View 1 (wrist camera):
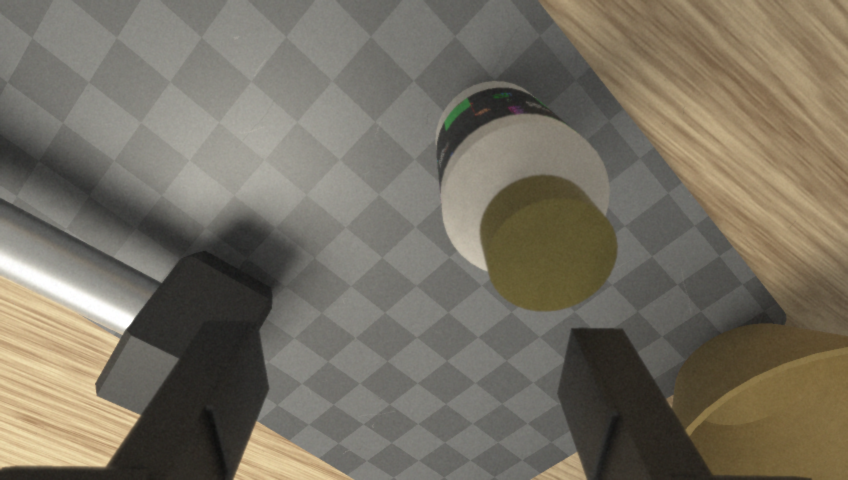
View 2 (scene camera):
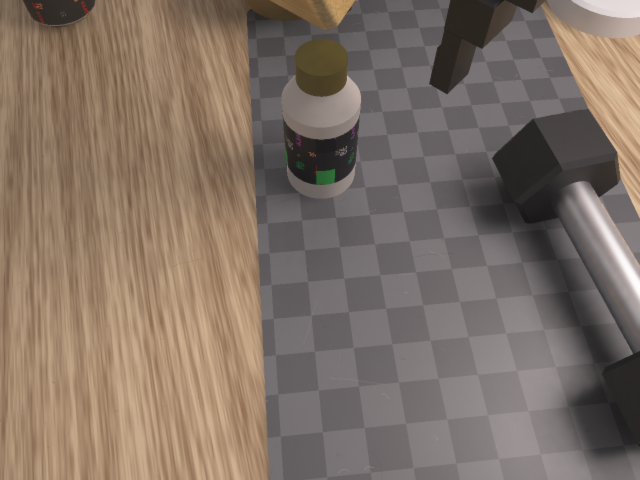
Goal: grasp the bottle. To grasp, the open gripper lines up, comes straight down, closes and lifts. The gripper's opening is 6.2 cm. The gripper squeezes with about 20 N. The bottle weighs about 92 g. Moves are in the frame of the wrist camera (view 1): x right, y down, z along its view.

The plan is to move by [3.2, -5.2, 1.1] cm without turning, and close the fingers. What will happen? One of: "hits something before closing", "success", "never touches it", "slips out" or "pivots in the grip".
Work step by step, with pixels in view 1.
Open fingertips: [419, 120] and [686, 126]
Their height above the table: 7.6 cm
Way in: clear.
The fingers overlap it by 0.2 cm from their tips.
They meet a corner or a slope.
That's too steep for friction to hold.
Answer: slips out

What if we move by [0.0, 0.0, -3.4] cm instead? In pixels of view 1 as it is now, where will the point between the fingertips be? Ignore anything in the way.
[409, 423]

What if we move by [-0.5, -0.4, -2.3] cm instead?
[378, 368]

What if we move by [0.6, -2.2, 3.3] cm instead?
[437, 249]

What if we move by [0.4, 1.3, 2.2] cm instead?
[432, 387]

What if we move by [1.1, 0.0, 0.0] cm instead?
[469, 358]

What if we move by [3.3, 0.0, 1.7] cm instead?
[551, 341]

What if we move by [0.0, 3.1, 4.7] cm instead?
[417, 419]
